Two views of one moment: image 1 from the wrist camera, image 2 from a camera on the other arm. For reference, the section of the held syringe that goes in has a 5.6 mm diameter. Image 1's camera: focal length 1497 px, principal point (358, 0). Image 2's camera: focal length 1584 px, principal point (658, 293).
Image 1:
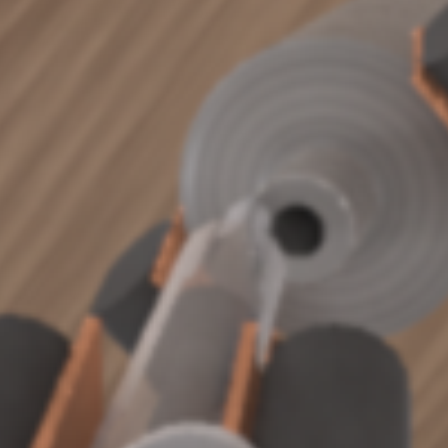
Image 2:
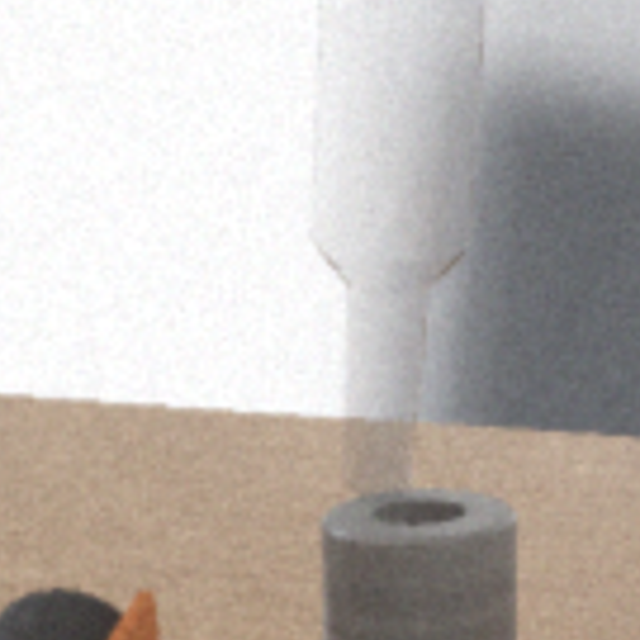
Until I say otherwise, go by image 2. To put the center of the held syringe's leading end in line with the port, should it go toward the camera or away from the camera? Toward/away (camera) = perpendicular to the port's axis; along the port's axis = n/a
toward
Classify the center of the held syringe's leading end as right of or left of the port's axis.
left
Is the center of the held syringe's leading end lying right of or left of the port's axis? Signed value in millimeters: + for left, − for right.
2.8
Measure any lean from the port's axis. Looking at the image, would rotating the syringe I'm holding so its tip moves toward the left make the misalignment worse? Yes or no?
Yes
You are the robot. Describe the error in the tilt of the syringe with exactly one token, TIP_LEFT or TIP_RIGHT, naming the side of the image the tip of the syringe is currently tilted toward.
TIP_LEFT
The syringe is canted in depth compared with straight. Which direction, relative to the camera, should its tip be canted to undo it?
Toward the camera
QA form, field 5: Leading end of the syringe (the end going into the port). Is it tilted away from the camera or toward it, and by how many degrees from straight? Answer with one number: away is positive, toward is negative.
8°
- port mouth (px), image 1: (298, 231)
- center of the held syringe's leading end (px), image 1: (249, 219)
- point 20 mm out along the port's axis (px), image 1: (255, 283)
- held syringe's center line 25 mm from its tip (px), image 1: (222, 296)
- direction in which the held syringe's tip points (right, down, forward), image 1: [0.03, -0.15, 0.99]
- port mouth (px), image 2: (419, 512)
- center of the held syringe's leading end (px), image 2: (377, 484)
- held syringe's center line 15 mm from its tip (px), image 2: (388, 271)
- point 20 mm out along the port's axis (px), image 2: (415, 207)
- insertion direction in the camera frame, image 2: [-0.01, 0.99, 0.13]
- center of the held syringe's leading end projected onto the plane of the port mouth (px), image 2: (377, 494)
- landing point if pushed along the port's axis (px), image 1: (250, 218)
